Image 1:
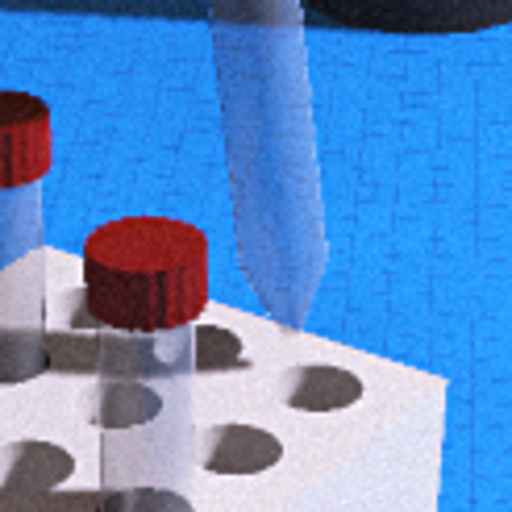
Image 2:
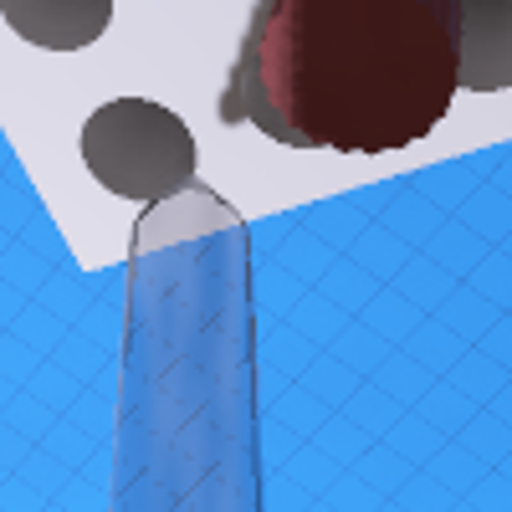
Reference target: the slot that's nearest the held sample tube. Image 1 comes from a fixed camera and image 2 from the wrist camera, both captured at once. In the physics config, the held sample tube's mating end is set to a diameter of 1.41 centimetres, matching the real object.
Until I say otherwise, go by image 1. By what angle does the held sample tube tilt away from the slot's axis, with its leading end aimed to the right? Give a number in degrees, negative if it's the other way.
8

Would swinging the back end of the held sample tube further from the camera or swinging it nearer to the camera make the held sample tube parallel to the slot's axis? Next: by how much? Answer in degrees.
8° nearer

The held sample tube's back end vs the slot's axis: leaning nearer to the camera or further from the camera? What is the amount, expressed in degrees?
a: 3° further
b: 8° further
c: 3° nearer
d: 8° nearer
b

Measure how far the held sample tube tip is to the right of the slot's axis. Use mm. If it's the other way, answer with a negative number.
-4.2

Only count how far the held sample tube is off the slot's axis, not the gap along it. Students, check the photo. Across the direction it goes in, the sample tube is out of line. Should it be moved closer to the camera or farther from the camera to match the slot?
Closer

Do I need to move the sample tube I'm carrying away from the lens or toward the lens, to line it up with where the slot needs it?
I need to move it toward the lens.
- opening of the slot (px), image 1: [315, 387]
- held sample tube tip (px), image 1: [291, 331]
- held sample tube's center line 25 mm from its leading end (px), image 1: [275, 191]
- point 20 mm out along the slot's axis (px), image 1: [319, 282]
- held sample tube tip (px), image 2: [190, 186]
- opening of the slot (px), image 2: [138, 150]
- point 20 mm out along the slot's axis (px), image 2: [100, 242]
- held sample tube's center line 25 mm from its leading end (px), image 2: [189, 307]
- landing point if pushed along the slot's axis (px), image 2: [200, 157]
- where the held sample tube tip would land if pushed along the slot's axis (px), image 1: [289, 365]

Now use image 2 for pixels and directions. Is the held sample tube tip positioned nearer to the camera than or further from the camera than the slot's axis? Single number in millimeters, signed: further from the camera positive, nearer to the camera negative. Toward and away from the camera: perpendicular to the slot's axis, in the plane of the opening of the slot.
-2.5
